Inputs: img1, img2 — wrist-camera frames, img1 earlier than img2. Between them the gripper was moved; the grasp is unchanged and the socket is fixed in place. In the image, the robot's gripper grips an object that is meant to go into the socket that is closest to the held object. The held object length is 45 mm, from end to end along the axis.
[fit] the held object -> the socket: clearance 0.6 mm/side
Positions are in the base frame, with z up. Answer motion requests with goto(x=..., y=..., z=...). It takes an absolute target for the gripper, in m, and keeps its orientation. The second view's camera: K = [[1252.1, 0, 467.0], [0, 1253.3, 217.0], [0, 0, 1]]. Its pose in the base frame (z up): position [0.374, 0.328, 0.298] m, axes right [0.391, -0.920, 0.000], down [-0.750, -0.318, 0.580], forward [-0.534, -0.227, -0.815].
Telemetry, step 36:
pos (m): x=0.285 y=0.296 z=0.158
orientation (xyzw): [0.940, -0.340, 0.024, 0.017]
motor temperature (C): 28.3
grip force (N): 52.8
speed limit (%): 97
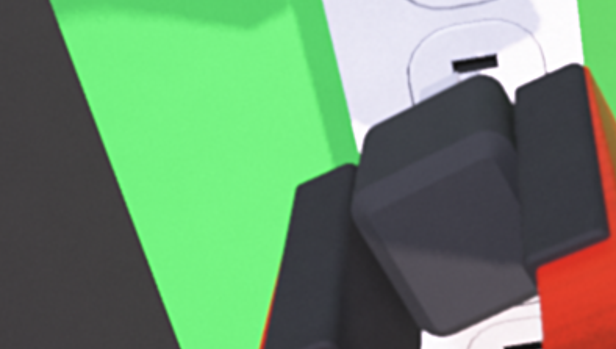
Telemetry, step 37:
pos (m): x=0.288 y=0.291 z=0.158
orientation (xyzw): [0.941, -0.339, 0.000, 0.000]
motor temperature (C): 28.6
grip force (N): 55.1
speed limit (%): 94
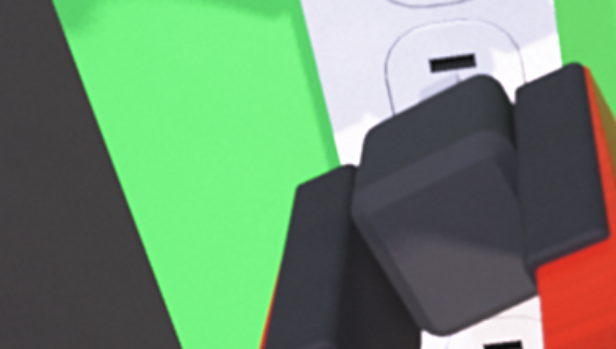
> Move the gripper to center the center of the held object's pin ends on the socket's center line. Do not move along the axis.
goto(x=0.286, y=0.290, z=0.158)
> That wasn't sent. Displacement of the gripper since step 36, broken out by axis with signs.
x=0.003 y=-0.005 z=0.000
